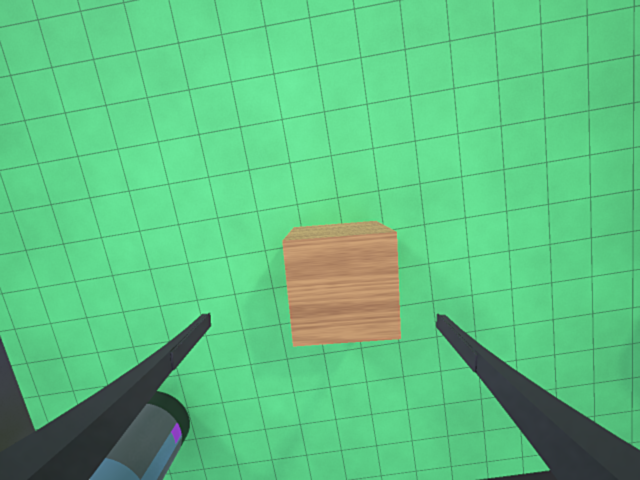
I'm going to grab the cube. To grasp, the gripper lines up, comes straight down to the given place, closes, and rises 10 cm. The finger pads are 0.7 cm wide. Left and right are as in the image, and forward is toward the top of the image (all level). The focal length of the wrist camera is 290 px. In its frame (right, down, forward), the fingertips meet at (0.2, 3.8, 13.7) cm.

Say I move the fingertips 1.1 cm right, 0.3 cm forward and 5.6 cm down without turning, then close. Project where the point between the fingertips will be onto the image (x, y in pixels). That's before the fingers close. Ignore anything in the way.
(340, 278)

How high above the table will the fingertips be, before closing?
3.3 cm

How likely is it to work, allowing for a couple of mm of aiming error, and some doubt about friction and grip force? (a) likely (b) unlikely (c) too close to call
a
